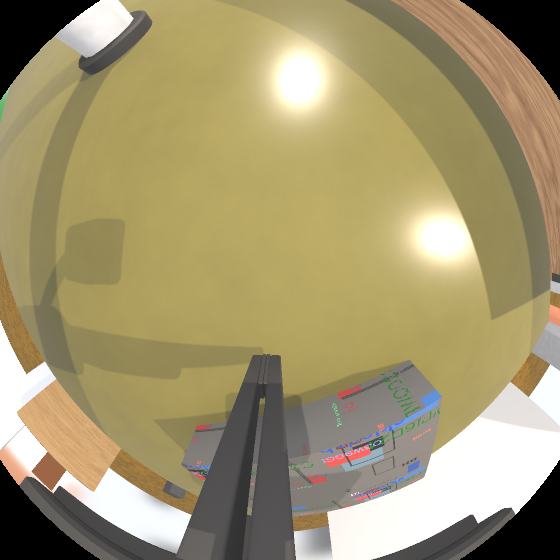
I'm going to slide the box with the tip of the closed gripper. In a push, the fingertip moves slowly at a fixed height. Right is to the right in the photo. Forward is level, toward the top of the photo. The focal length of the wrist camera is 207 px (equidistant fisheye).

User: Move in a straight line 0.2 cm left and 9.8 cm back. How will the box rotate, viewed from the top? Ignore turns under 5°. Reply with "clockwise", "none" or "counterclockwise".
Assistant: counterclockwise
